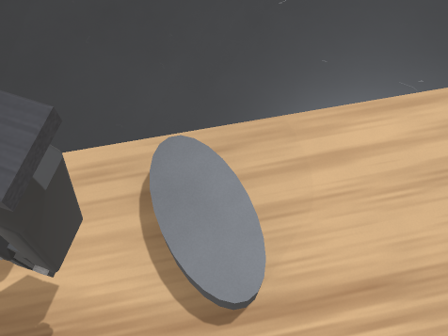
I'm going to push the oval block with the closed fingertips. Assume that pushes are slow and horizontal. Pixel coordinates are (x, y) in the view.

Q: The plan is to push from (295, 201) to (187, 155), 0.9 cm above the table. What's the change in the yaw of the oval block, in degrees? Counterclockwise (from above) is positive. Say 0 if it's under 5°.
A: 20
